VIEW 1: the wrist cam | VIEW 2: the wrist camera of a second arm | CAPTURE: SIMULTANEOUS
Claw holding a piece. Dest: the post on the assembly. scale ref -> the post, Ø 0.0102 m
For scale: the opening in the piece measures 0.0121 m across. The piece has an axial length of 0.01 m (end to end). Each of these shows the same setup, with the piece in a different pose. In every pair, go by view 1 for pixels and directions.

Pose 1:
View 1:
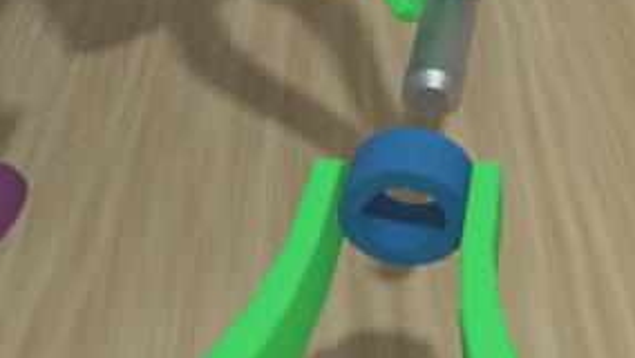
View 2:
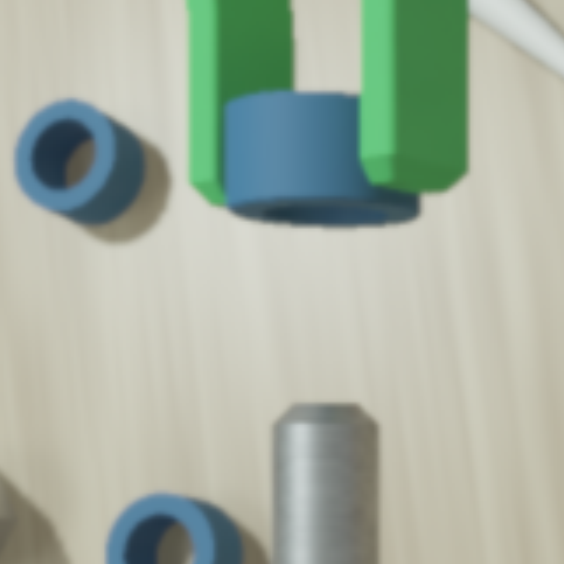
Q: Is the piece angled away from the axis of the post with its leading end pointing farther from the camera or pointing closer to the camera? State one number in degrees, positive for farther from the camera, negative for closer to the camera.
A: 0
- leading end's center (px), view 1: (414, 174)
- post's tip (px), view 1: (430, 101)
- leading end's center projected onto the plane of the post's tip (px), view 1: (430, 101)
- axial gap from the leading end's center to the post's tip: 18.0 mm

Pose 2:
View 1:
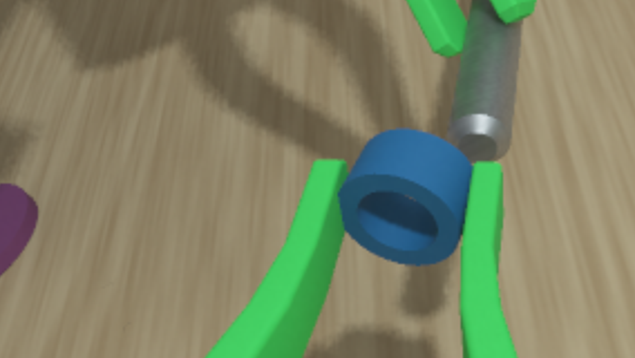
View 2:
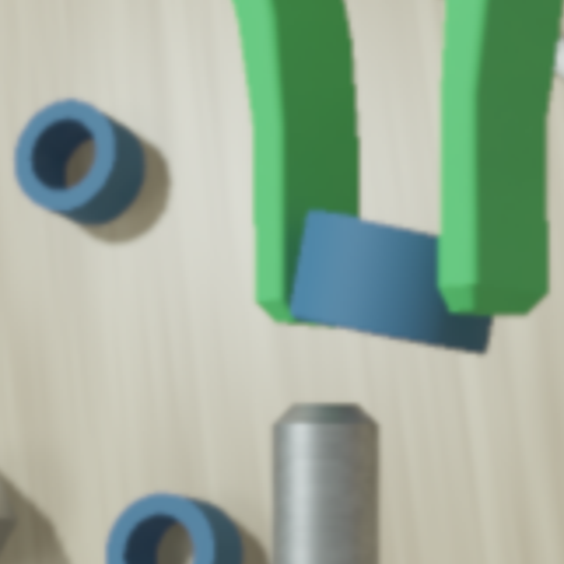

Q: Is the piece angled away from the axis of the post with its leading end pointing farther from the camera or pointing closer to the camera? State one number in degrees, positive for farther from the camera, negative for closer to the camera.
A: -5
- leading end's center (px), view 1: (420, 174)
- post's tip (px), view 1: (477, 148)
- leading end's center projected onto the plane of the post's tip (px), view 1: (426, 147)
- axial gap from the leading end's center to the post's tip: 6.1 mm

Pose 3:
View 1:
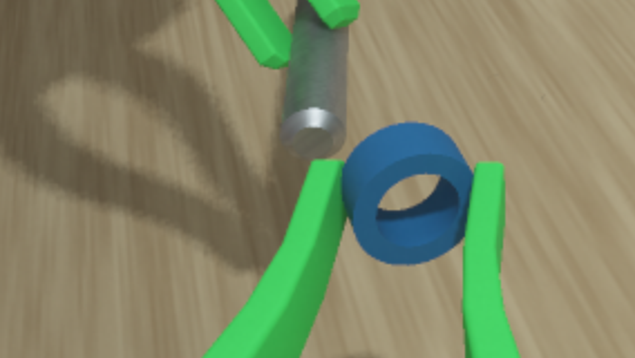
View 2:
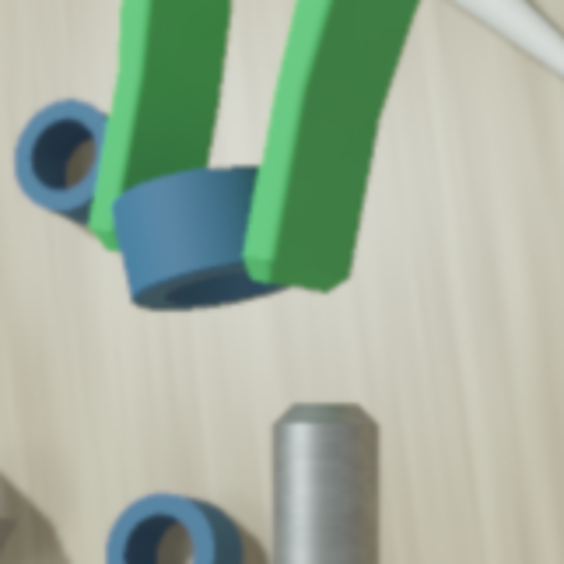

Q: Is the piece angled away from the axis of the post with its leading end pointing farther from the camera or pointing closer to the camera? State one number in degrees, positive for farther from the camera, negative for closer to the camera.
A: +6
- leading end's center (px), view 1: (401, 175)
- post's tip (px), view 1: (312, 142)
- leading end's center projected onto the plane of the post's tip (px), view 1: (399, 131)
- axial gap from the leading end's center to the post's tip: 11.8 mm

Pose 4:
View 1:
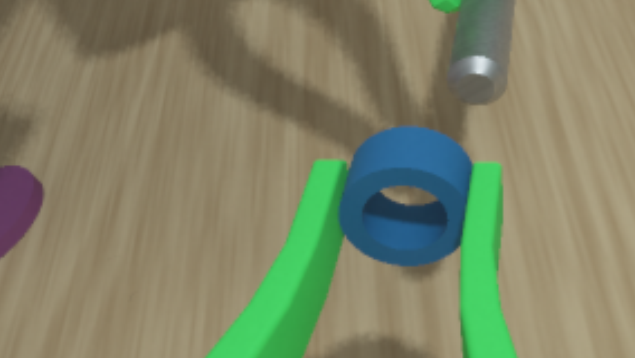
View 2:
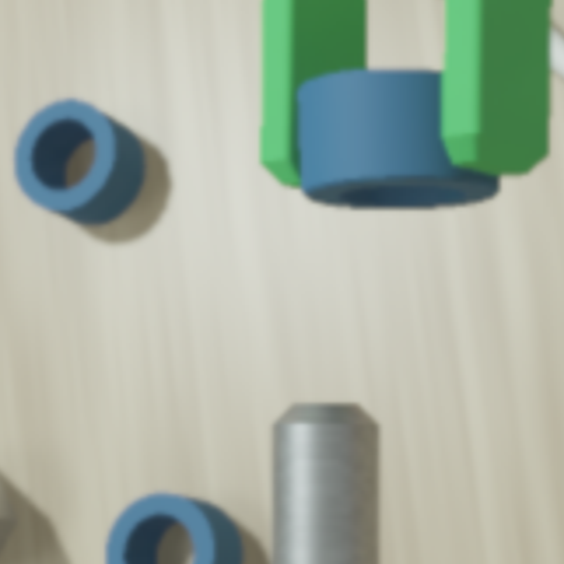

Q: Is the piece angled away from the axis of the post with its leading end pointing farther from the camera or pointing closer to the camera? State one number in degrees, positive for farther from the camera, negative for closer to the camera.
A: +2
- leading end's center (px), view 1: (412, 174)
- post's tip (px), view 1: (475, 88)
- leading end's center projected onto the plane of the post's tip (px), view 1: (428, 98)
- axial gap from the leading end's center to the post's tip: 19.3 mm

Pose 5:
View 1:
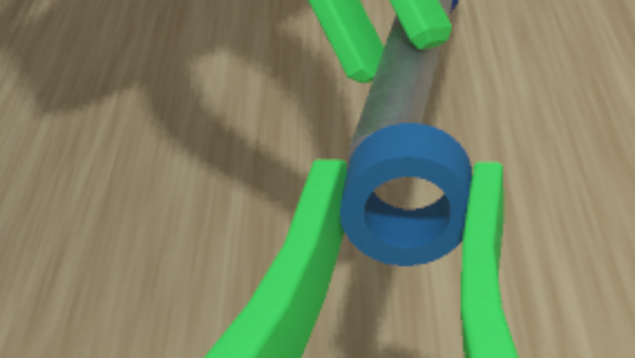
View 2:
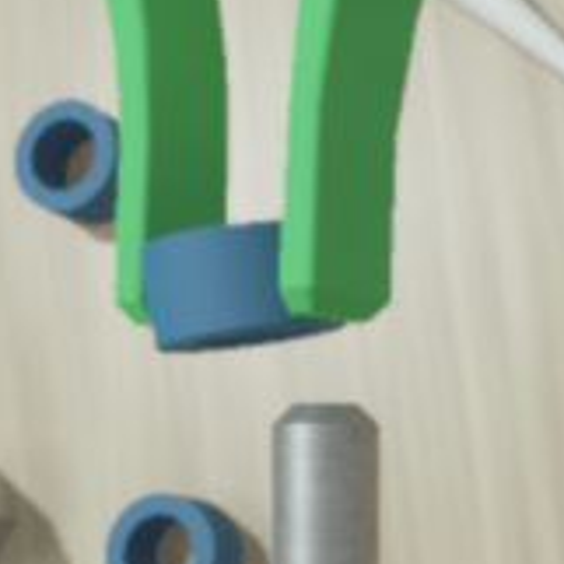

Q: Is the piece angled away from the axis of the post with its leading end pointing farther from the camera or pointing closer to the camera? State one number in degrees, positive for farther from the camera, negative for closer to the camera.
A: +7
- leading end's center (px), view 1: (410, 175)
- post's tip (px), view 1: (377, 167)
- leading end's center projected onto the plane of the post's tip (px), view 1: (416, 150)
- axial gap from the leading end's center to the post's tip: 6.2 mm
